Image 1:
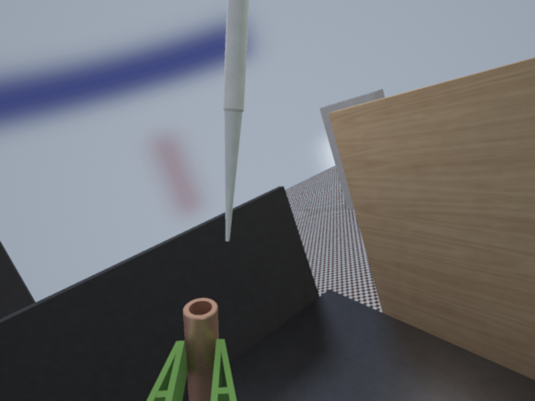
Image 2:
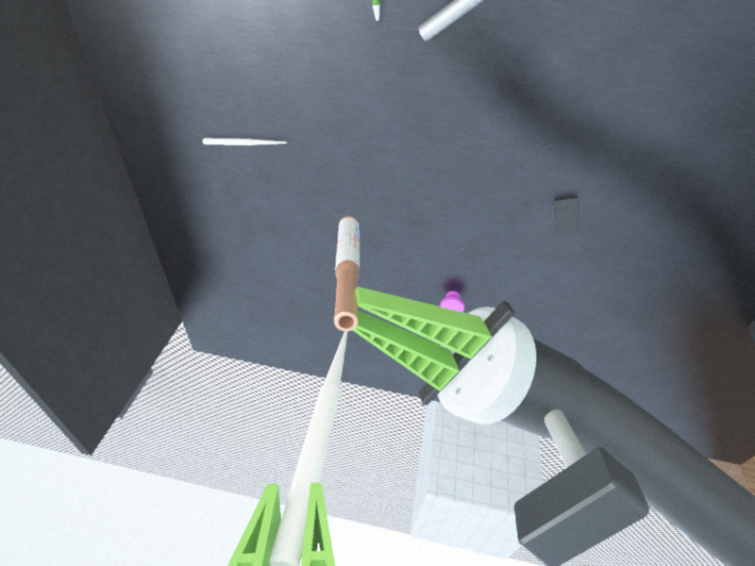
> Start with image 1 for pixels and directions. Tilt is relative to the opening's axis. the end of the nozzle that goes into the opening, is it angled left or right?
left
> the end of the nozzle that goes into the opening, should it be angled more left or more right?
right
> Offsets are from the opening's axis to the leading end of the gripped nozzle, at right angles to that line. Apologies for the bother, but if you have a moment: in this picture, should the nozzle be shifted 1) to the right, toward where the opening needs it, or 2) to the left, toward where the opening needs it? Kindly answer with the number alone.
2
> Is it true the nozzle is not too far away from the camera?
No
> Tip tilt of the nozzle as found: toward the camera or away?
As found, the tip is tilted 9° toward the camera.
